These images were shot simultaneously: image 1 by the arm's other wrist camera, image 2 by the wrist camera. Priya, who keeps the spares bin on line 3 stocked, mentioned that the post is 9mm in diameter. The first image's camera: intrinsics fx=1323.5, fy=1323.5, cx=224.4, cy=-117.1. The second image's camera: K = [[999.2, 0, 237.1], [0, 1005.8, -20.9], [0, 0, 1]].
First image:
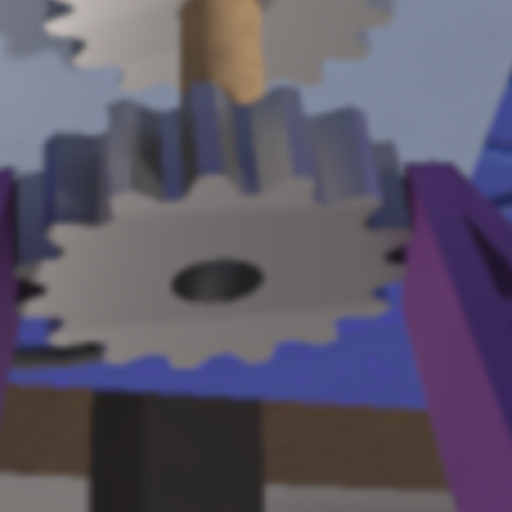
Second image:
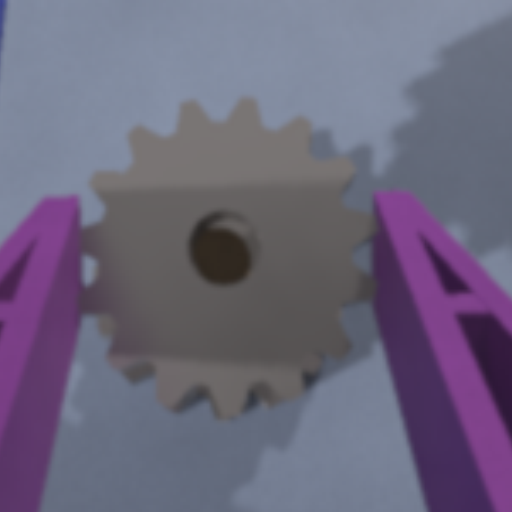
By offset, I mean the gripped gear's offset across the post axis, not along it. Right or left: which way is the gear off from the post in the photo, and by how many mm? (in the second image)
Right, 1 mm
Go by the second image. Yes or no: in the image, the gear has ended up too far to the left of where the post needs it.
No
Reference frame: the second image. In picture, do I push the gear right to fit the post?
No
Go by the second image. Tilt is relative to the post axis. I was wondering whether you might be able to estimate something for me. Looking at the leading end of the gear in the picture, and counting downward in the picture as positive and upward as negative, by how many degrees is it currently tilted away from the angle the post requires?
-4°
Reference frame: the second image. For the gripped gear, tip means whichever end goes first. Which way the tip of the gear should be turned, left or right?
It should be turned to the left.
